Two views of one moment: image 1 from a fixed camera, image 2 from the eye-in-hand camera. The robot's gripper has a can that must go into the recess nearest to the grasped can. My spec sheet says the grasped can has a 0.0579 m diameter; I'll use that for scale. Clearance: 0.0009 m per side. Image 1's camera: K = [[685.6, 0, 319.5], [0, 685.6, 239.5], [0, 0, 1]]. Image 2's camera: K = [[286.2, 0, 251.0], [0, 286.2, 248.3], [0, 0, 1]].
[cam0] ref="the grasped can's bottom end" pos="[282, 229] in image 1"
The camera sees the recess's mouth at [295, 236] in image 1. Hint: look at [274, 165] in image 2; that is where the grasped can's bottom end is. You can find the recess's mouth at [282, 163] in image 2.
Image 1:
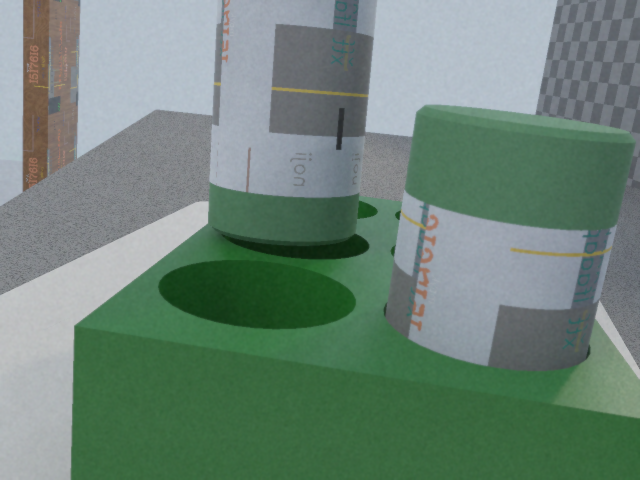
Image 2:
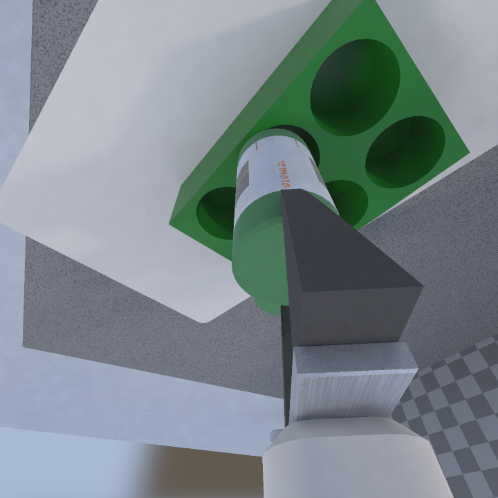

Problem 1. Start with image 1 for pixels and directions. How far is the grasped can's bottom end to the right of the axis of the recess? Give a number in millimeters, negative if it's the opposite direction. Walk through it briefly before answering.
Leading end at [282, 229], recess at [295, 236]
Gap along the axis ≈ 3.4 mm
Pushed straight in, it lands at [281, 237]
Its miss has a component of 14.0 px left
Scale that way ≈ 2.52 px/mm
Offset = 14.0 / 2.52 = 5.6 mm
Answer: -5.6
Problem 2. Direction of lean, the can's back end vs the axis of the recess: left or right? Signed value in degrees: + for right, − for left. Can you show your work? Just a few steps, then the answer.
Leading end at [282, 229]
50 mm back along its center line: [290, 100]
If it were straight, that would be at [295, 100]
The difference has a component of 4.7 px left
At about 2.67 px/mm, that's 4.7 / 2.67 = 1.8 mm
Its back end leans asin(1.8 / 50) = 2° that way, so its leading end points right
Answer: -2
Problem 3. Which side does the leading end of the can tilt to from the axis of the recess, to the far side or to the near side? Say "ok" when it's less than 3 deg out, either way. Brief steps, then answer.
If it were straight, the can would be seen about 76° from end-on
It's seen about 78° from end-on
Its back end leans 78 - 76 = 2° to the far side, so its leading end points to the near side
Answer: ok
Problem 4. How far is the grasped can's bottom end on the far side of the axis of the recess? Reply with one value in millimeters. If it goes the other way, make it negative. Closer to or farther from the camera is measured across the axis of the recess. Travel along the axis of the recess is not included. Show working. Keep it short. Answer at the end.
Image 1: leading end at [282, 229], recess at [295, 236]
Image 2: leading end at [274, 165], recess at [282, 163]
Let g be the gap along the axis, d the offset away from image 1's camera, and s the offset to the right in image 1
s ≈ -5.5 mm
In image 1 it looks 2.2 mm out along the axis: 0.97 g + 0.26 d = 2.2
In image 2 it looks -6.8 mm across the axis (right is positive): 0.75 d + 0.66 s = -6.8
Solving: g = 3.4 mm, d = -4.2 mm
Answer: -4.2
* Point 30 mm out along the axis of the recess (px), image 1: [303, 162]
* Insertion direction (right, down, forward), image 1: [-0.11, 0.96, 0.26]
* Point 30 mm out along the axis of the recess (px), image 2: [286, 182]
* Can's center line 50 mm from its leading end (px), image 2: [279, 196]
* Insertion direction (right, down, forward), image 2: [-0.02, -0.68, 0.73]
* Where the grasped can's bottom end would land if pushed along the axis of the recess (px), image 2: [273, 163]
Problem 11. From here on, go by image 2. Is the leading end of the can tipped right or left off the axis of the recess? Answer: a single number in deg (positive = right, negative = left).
-1
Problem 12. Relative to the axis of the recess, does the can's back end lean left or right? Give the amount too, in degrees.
Right, 1 deg
